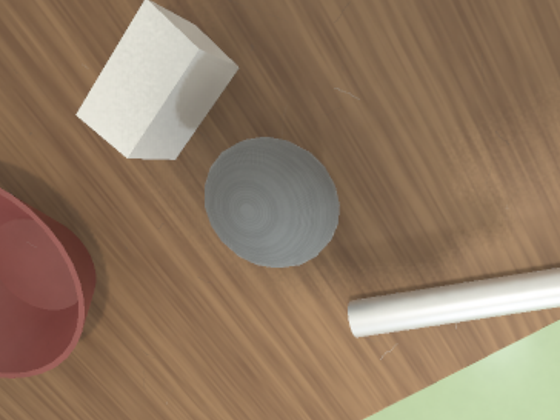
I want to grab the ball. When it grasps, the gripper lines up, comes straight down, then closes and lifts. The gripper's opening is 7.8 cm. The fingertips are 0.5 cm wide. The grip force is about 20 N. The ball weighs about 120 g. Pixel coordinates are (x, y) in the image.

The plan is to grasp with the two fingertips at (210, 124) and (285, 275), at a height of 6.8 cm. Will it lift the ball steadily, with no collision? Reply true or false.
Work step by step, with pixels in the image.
Way in: clear.
The fingers overlap it by 0.4 cm from their tips.
They meet a corner or a slope.
That's too steep for friction to hold.
Answer: false
